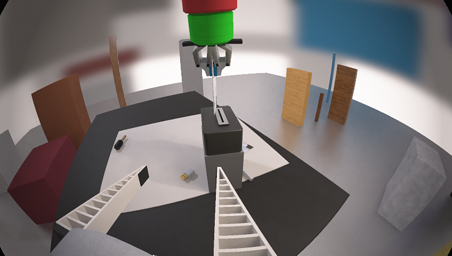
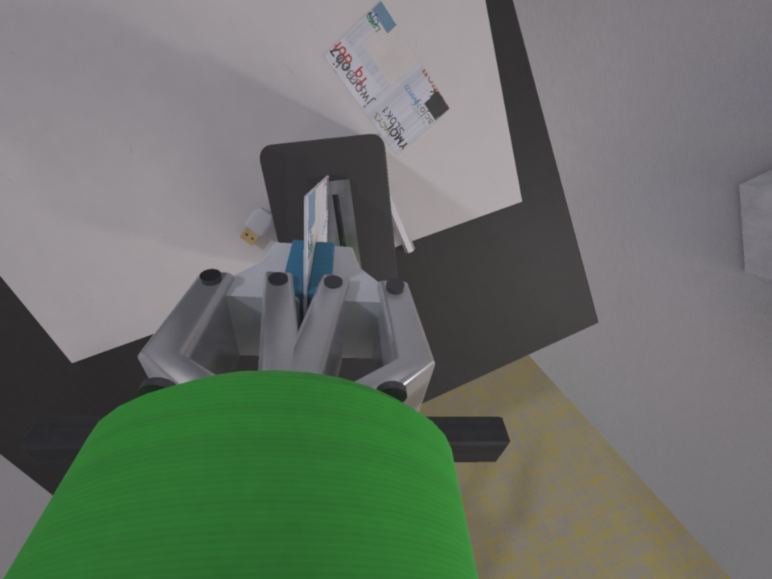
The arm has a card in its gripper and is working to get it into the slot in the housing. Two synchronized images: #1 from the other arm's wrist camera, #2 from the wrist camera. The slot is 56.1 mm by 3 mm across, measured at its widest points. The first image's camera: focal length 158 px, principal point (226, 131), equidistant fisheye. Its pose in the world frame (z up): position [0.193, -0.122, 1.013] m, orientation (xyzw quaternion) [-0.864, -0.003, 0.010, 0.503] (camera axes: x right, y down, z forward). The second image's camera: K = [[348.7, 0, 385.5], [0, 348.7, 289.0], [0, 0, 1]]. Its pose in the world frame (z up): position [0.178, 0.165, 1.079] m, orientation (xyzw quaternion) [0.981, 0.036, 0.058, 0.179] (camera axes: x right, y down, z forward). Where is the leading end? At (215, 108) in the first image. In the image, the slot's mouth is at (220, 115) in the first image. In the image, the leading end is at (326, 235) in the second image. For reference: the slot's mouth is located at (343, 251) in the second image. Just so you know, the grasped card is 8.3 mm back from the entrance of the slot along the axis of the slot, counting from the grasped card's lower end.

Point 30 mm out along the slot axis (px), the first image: (219, 98)
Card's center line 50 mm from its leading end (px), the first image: (214, 79)
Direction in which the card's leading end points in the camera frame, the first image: [0.01, 0.87, 0.49]
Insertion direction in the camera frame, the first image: [0.01, 0.87, 0.49]
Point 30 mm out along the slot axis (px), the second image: (343, 269)
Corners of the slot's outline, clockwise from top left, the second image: (331, 194), (338, 194), (354, 301), (348, 302)
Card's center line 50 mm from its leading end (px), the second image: (317, 267)
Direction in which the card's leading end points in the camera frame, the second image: [-0.10, -0.36, 0.93]
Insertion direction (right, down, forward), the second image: [-0.10, -0.36, 0.93]
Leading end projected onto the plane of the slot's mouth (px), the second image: (327, 232)
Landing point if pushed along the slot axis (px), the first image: (215, 113)
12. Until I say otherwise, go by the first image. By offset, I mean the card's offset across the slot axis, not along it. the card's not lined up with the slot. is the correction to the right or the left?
to the right
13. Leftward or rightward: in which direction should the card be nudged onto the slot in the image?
Rightward
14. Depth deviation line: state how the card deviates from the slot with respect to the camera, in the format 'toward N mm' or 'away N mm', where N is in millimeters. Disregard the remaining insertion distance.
away 9.8 mm
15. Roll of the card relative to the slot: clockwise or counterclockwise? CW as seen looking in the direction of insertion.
Clockwise
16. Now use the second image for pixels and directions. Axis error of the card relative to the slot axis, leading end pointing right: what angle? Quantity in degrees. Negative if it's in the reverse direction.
0.0
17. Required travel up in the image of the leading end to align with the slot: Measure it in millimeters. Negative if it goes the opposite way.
-9.9
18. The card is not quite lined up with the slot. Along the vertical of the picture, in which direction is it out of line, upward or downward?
Upward
